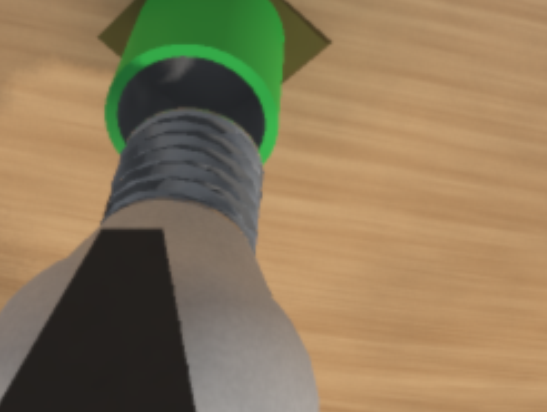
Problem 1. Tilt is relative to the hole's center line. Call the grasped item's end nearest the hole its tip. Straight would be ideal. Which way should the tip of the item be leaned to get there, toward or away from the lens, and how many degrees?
Away from the lens, 2°
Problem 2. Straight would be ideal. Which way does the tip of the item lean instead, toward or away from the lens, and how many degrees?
Toward the lens, 2°
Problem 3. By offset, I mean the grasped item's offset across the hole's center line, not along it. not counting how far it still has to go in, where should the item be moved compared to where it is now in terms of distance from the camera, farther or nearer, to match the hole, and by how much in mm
nearer, 4.3 mm
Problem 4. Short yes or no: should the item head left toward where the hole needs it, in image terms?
Yes
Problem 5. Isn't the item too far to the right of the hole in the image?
Yes
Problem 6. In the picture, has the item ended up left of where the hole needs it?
No
